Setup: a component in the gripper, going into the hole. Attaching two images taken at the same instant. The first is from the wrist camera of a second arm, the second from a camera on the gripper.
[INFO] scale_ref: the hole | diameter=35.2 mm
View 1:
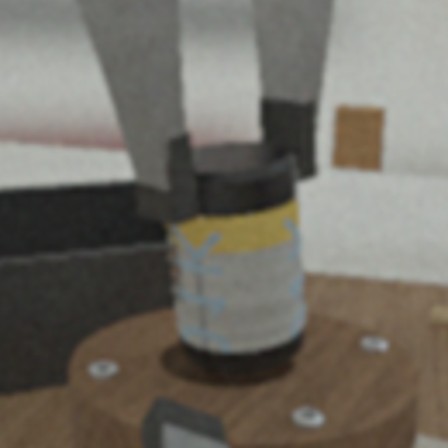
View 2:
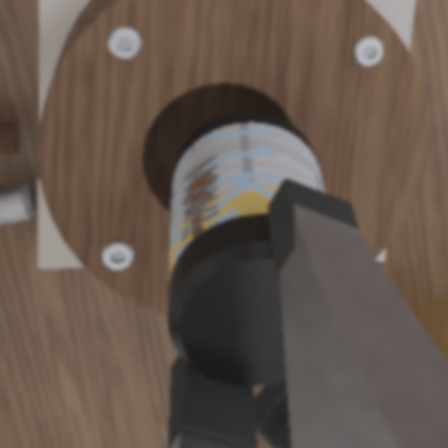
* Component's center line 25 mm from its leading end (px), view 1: [236, 256]
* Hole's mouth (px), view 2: [221, 156]
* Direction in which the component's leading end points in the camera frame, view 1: [0.07, 0.95, 0.31]
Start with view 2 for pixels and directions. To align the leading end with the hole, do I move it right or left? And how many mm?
4.5 mm left
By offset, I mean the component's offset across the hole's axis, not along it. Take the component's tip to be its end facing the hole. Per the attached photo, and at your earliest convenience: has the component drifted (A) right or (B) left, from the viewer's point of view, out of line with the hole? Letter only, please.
A
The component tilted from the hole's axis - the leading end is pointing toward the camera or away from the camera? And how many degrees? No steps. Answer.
6.8° toward
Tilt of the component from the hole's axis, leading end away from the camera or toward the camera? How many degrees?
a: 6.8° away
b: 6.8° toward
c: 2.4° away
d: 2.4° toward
b
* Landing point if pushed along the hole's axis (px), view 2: [243, 161]
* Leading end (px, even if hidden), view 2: [245, 169]
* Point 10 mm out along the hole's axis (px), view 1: [228, 322]
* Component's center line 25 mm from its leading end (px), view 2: [252, 236]
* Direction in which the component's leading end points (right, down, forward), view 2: [-0.14, -0.40, 0.91]
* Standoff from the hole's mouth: 4.5 mm
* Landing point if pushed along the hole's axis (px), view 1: [243, 364]
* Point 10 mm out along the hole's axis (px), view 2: [225, 174]
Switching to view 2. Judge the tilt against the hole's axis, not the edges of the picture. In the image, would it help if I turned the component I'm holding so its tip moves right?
No
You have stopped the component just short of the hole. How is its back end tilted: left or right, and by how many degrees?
Left, 4.7°
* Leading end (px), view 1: [243, 348]
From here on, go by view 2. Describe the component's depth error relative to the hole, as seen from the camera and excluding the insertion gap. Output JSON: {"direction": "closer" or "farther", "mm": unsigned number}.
{"direction": "farther", "mm": 2.5}
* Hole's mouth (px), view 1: [227, 359]
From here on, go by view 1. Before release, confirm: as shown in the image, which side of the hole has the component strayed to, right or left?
Right
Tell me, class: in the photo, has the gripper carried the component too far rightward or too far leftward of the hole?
It has carried it too far rightward.
